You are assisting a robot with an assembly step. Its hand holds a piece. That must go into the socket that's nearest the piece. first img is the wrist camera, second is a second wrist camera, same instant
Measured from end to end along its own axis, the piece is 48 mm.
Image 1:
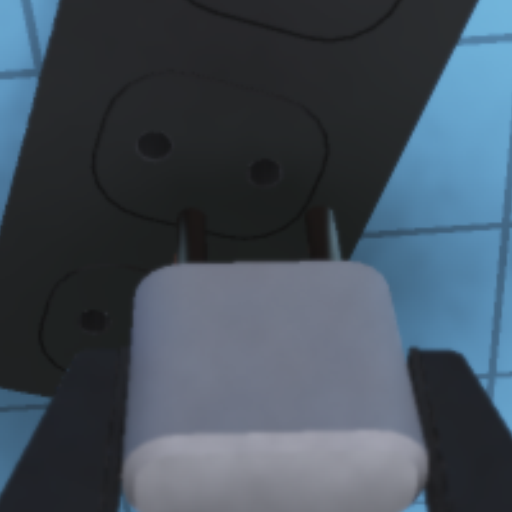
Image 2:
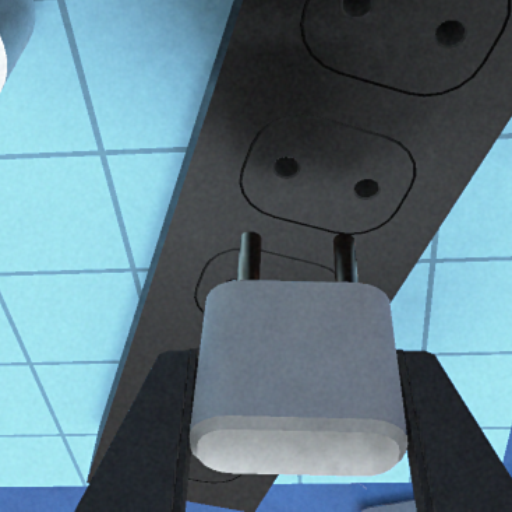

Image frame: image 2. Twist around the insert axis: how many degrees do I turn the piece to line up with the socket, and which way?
18°, clockwise
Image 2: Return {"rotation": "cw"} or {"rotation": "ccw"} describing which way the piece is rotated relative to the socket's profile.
{"rotation": "ccw"}
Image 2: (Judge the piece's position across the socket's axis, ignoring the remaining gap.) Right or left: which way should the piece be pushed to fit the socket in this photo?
It should be pushed to the right.
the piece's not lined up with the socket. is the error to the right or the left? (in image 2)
to the left
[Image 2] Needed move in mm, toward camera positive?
1.5 mm
